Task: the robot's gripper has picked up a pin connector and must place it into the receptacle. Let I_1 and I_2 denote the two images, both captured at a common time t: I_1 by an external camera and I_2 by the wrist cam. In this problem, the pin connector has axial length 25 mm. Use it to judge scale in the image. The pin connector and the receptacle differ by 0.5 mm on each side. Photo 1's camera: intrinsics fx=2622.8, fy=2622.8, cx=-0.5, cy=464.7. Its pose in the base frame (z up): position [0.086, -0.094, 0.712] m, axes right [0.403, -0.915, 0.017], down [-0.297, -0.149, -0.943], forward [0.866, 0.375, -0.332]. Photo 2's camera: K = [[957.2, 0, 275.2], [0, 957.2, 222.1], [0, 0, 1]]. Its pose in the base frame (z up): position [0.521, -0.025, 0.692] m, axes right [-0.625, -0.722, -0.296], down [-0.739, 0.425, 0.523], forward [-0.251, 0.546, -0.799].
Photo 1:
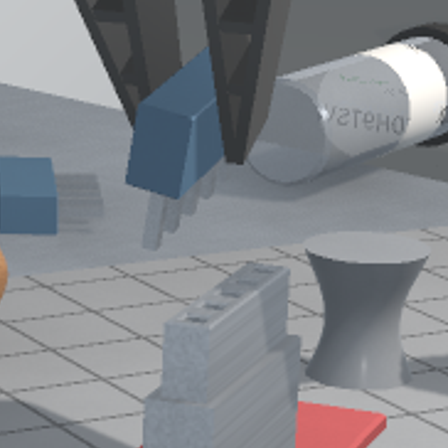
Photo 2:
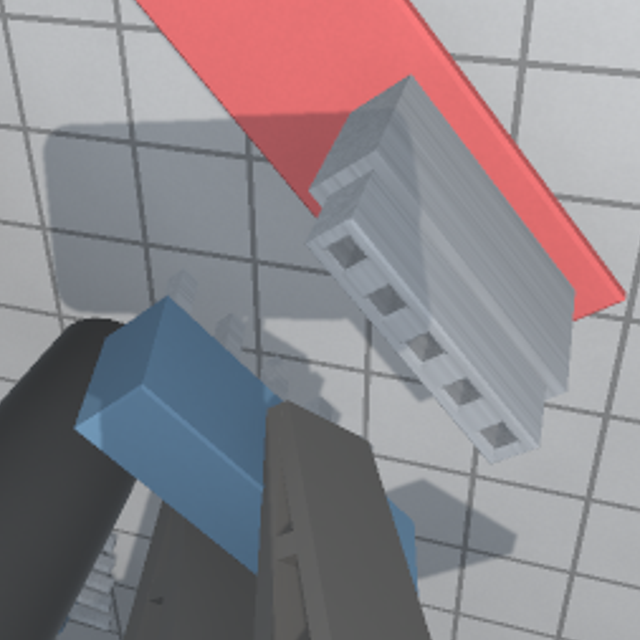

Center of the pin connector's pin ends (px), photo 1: [186, 211]
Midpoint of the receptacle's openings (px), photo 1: [229, 292]
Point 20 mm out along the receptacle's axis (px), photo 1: [235, 168]
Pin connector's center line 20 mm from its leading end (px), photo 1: [207, 98]
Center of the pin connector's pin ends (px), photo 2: [275, 366]
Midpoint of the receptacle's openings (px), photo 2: [424, 350]
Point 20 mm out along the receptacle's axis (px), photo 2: [392, 468]
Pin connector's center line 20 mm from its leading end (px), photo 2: [261, 495]
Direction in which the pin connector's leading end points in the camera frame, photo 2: [0.07, -0.53, 0.84]
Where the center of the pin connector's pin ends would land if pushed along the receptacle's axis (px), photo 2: [297, 319]
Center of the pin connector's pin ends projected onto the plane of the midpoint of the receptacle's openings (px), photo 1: [184, 267]
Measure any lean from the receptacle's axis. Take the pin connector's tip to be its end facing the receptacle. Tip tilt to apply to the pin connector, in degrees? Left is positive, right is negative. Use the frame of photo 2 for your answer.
-13°
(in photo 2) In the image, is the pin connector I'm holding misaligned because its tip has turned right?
No
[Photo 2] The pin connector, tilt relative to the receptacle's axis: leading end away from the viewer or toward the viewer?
Away
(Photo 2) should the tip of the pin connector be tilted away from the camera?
no
